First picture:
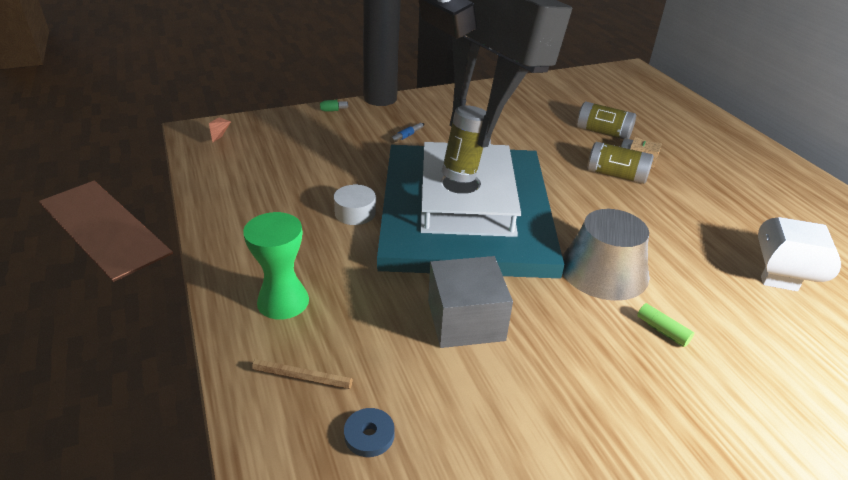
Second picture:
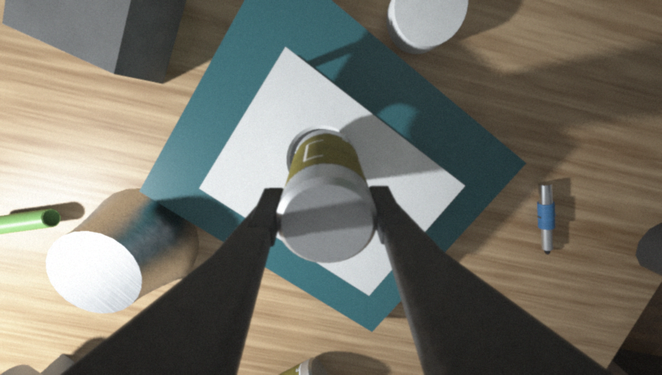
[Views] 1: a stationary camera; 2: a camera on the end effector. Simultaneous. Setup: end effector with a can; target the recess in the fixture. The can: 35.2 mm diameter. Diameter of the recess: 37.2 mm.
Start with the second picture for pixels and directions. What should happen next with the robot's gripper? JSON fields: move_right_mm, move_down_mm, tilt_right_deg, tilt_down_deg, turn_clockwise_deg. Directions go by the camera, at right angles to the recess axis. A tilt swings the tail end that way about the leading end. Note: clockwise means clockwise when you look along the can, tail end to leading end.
{"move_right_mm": -2.8, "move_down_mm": 1.8, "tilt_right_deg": 0, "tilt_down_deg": -10, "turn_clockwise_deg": 0}
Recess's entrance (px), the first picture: x=460, y=182
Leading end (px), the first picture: x=458, y=175
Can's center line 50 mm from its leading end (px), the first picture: x=469, y=130
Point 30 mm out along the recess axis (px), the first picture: x=463, y=156
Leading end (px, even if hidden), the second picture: x=325, y=159
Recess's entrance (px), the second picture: x=321, y=160
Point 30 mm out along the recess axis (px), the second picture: x=320, y=170
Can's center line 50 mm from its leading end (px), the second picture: x=326, y=200
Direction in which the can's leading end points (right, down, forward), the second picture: [-0.01, -0.44, 0.90]
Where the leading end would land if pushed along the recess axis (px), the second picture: x=325, y=157
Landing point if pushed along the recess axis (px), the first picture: x=457, y=181
